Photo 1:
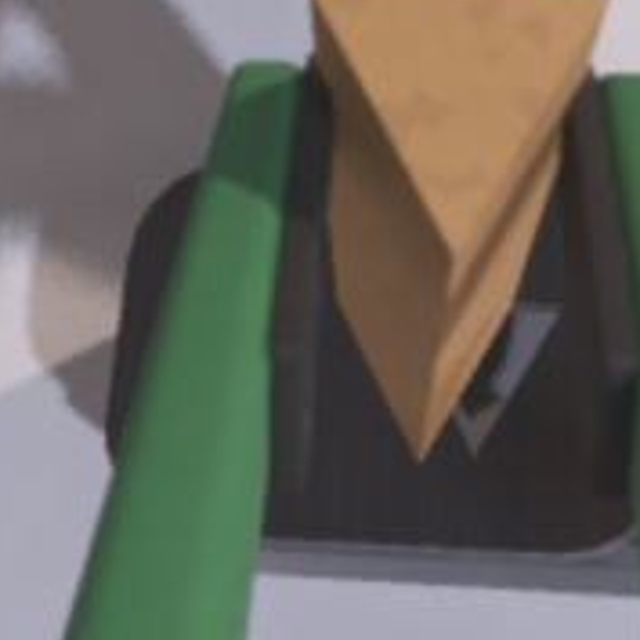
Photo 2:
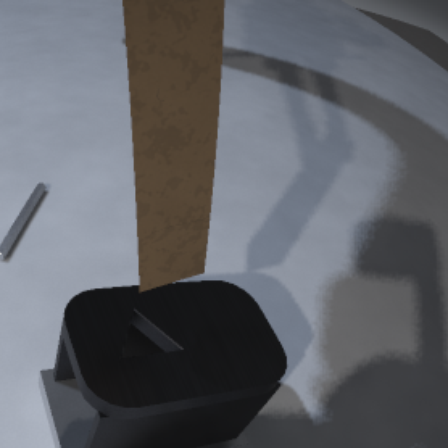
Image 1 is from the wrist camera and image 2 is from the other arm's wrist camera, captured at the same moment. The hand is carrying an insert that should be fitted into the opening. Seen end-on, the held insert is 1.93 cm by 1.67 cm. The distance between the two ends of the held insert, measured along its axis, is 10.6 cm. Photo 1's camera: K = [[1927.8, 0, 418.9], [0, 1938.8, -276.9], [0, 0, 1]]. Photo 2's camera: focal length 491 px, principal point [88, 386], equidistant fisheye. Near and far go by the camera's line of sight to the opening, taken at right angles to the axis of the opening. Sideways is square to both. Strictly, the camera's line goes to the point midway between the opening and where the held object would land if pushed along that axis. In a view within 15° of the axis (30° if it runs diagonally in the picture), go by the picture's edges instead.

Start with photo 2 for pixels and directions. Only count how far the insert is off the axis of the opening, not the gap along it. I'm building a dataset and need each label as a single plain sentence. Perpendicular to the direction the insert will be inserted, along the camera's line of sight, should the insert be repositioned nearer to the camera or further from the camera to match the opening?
It should be repositioned nearer to the camera.
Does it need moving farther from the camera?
No.
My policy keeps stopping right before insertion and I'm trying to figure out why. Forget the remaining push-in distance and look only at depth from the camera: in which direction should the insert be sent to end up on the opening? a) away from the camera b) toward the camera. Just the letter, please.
b
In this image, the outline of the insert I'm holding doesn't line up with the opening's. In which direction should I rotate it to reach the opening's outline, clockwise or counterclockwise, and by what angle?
Clockwise, 2°.
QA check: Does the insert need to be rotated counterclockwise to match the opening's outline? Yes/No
No
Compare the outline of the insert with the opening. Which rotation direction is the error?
Counterclockwise
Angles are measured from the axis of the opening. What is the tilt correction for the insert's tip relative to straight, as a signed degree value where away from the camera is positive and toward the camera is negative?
-9°
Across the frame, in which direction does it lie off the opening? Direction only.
left
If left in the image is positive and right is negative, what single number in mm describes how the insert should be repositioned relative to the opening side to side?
-2 mm
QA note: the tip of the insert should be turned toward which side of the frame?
Left
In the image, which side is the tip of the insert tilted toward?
Right
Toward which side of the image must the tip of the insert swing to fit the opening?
Left
